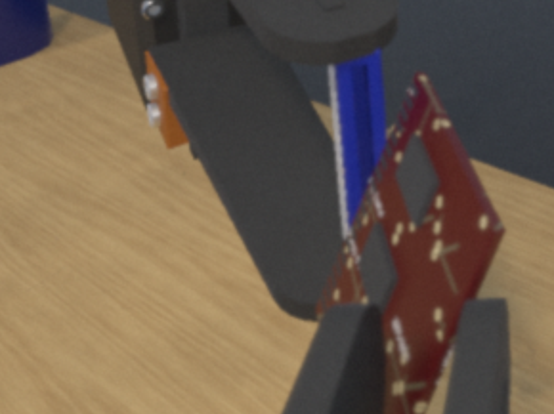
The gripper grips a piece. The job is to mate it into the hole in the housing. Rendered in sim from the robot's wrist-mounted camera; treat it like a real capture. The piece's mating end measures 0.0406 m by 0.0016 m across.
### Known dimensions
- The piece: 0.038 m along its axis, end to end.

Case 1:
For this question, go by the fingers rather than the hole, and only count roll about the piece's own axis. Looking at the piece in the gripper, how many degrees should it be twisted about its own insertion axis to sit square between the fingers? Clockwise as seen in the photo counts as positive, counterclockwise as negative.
-27°
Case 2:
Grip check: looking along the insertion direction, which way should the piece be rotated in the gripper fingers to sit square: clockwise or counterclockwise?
Counterclockwise
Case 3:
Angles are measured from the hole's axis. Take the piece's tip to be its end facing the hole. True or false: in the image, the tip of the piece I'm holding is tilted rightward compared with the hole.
False
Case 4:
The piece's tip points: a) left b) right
a
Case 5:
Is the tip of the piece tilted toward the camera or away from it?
toward
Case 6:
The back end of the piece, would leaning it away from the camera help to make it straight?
No
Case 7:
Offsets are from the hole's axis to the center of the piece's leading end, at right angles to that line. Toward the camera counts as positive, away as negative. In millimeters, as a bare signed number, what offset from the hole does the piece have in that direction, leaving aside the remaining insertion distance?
1.2
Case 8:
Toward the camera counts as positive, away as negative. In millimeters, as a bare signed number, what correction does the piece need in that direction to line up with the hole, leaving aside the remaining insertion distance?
-1.2
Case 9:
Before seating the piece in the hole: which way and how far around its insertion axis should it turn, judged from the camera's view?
counterclockwise 25°
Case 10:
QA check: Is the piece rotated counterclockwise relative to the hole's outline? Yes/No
No
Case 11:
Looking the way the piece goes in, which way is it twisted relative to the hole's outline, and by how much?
Clockwise, 25°
